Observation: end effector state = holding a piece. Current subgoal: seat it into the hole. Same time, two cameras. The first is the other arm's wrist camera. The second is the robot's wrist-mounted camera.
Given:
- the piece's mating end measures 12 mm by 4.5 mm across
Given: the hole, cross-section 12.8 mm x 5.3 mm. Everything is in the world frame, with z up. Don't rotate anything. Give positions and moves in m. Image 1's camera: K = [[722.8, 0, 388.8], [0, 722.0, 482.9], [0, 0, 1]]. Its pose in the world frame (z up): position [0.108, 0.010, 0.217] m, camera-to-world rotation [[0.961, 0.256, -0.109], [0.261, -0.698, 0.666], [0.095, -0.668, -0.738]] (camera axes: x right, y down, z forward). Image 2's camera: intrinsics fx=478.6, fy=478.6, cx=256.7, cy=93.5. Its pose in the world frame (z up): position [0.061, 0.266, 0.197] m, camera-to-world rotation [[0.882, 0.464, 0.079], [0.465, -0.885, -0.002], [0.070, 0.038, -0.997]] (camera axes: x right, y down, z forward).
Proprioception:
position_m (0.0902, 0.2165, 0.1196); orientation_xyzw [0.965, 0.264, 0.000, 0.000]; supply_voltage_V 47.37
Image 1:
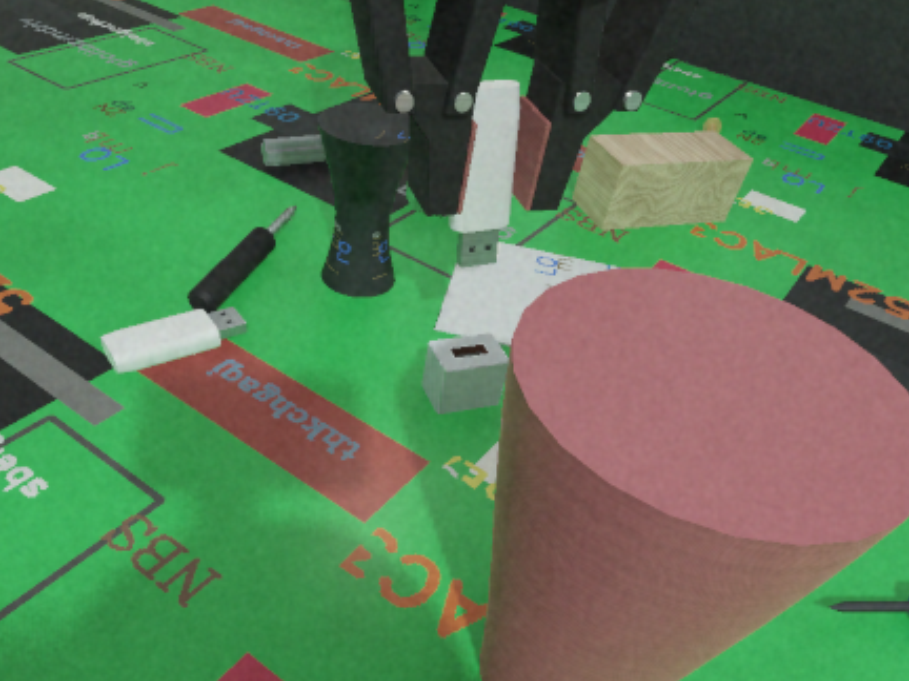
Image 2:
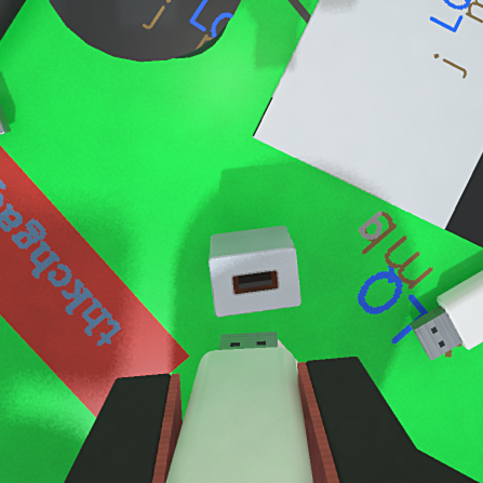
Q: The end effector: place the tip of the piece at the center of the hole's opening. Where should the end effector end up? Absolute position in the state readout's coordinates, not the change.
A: (0.0941, 0.2167, 0.0859)
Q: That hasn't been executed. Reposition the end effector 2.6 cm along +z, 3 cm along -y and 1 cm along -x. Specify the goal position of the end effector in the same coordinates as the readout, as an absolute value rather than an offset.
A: (0.0802, 0.1865, 0.1456)
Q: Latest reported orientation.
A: [0.965, 0.264, 0.000, 0.000]
